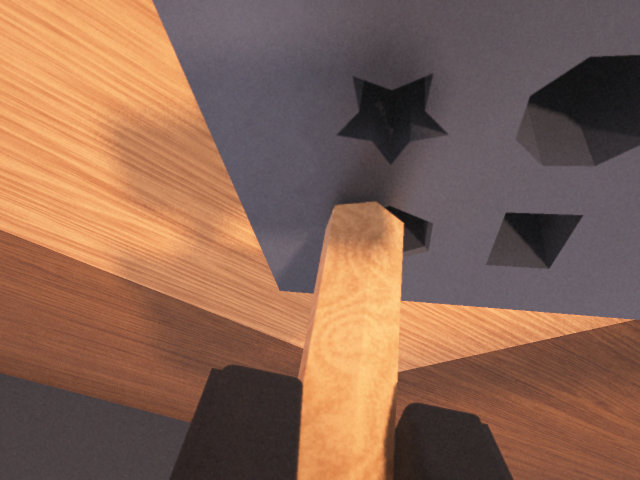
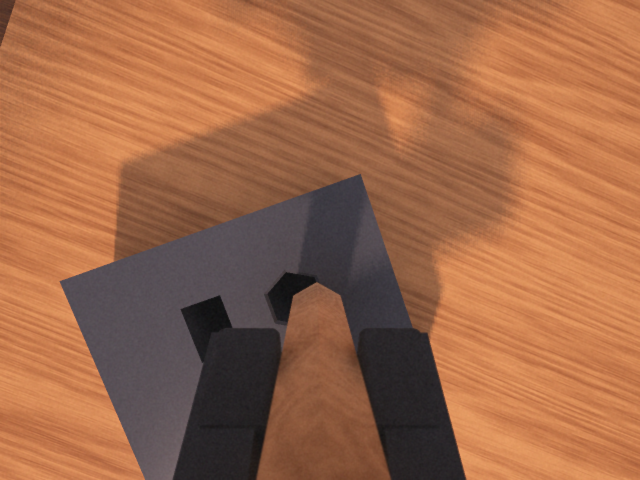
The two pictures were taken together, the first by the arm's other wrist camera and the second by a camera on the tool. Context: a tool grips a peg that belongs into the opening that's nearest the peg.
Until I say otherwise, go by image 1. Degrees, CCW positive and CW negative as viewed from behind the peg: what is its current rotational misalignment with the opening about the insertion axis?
-20°

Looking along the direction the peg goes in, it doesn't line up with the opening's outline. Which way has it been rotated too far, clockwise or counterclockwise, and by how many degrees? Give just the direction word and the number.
clockwise 20

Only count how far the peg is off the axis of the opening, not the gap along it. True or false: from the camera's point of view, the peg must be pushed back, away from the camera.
True

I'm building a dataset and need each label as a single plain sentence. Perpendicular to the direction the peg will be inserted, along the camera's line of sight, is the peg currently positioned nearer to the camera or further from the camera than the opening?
It is positioned nearer to the camera.

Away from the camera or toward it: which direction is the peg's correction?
Away from the camera.

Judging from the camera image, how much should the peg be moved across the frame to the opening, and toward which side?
5.1 mm toward the right

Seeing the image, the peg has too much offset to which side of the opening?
The left

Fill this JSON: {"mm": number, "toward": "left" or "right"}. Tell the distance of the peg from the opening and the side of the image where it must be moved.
{"mm": 5.1, "toward": "right"}
